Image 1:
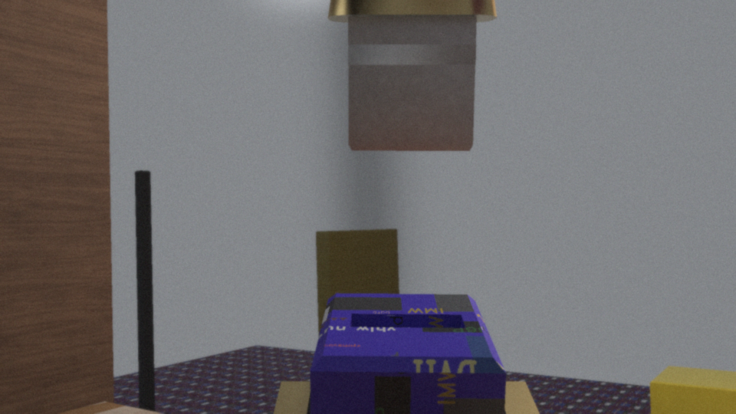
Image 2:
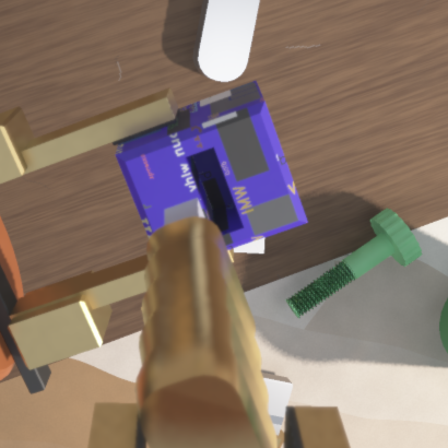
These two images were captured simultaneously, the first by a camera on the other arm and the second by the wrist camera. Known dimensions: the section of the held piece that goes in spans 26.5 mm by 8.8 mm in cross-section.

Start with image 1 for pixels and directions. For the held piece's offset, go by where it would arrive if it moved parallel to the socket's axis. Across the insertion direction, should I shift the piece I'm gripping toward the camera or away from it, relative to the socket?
I should shift it away from the camera.
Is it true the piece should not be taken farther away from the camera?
No
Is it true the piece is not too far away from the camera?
Yes
